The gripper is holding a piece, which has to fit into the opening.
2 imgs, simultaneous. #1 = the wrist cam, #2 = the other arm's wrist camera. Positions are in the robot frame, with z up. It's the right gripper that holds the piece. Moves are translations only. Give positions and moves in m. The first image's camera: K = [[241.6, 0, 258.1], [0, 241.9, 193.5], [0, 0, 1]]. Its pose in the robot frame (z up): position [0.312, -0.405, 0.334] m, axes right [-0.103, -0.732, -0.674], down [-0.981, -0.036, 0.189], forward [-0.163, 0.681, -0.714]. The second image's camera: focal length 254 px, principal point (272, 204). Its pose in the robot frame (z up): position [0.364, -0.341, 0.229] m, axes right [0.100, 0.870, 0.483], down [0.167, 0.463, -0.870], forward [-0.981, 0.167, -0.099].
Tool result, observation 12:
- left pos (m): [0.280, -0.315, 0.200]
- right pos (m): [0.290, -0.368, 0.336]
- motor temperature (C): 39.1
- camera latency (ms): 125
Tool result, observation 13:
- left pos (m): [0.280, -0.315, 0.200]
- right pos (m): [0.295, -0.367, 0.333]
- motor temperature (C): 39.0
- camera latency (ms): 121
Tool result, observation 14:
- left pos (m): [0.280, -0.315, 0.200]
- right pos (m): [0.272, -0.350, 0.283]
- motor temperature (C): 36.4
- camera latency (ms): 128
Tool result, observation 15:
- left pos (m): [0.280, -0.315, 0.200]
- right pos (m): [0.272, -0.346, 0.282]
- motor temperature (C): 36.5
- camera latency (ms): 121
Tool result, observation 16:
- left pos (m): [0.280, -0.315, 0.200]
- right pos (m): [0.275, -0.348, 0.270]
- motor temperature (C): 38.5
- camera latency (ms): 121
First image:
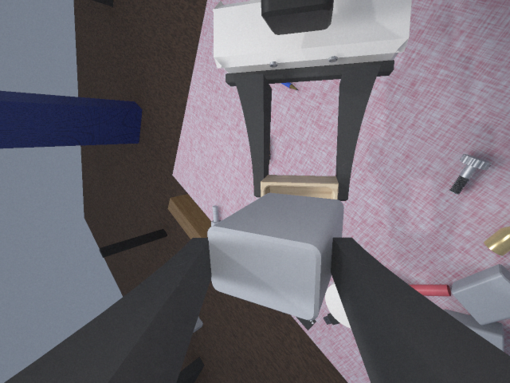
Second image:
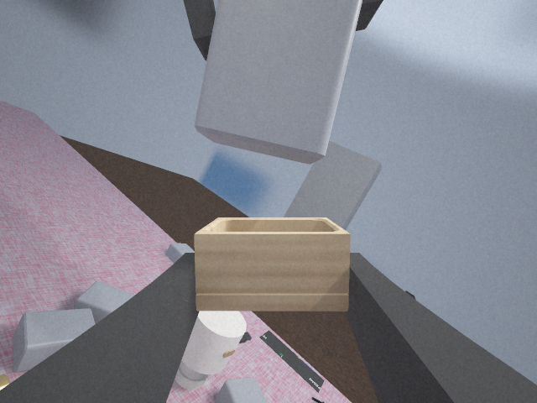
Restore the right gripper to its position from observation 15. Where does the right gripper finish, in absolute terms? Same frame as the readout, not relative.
[0.272, -0.346, 0.282]
